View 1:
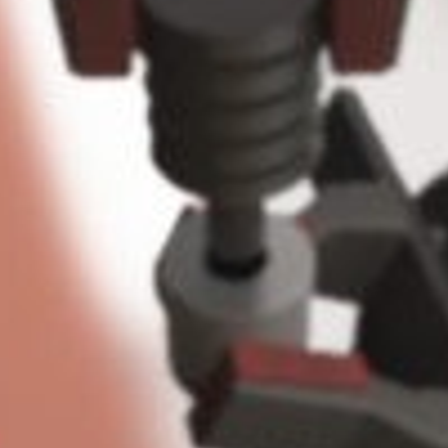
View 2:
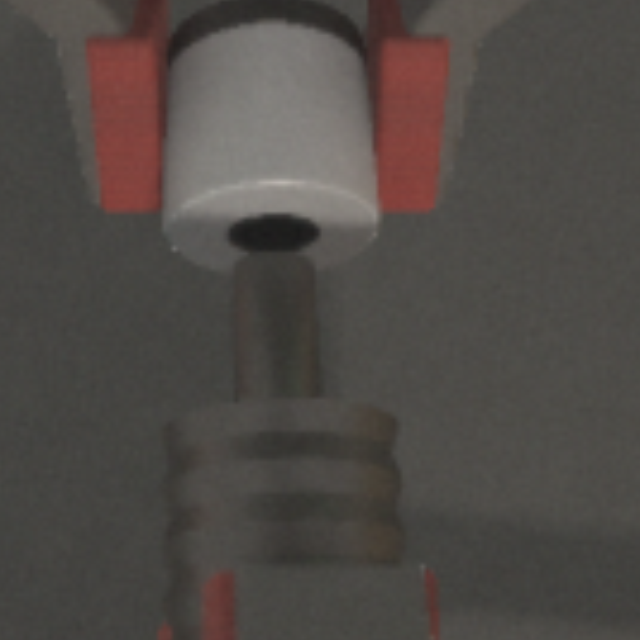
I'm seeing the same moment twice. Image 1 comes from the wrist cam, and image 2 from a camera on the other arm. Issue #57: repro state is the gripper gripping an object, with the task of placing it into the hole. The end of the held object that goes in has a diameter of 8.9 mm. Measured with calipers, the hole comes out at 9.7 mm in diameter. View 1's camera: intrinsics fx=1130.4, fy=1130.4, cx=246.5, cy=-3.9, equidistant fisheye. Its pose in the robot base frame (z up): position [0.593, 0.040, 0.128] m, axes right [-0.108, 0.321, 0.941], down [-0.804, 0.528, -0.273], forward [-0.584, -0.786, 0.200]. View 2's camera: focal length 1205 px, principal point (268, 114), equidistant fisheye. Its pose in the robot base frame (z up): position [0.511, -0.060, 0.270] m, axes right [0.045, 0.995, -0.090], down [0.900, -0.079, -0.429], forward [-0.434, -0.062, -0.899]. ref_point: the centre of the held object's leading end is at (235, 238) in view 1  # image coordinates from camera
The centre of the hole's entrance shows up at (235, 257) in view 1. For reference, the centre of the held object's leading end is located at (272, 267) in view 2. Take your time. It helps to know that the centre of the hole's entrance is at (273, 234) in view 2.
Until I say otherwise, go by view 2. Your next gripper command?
It's lined up and straight, so slide it straight in.
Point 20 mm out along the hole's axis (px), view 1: (233, 157)
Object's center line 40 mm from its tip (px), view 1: (230, 12)
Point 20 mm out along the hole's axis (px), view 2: (280, 411)
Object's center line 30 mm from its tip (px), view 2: (284, 545)
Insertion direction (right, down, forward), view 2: [-0.04, -0.85, 0.53]
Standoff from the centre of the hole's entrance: 4 mm
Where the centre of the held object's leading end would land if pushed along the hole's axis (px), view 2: (271, 234)
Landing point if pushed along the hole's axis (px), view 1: (235, 256)
